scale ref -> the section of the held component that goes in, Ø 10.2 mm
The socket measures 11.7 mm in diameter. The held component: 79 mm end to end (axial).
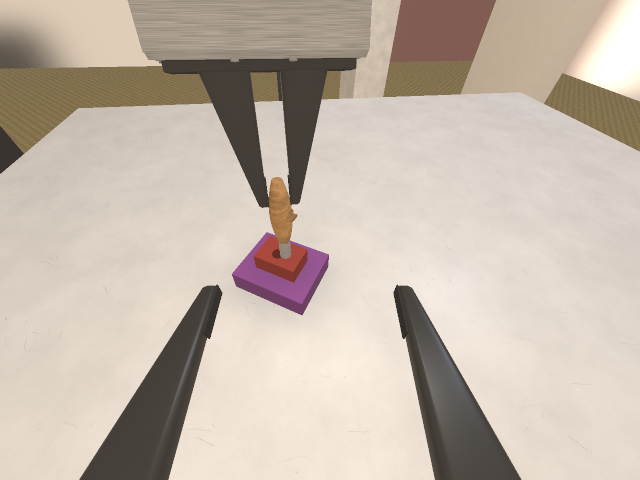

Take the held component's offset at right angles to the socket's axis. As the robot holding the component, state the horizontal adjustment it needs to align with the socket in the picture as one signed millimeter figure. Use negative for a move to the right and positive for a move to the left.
+7.0 mm
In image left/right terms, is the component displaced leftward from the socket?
No
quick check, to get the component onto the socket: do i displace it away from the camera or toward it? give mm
away from the camera, 4.1 mm
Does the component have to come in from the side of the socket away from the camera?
No
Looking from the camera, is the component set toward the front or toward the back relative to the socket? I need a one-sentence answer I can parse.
It is set toward the front.
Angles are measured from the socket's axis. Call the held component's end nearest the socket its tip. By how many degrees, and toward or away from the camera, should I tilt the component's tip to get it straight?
6 degrees, away from the camera.
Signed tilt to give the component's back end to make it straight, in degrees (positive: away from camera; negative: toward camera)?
-6°
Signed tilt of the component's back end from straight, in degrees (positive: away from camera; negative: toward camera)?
+6°
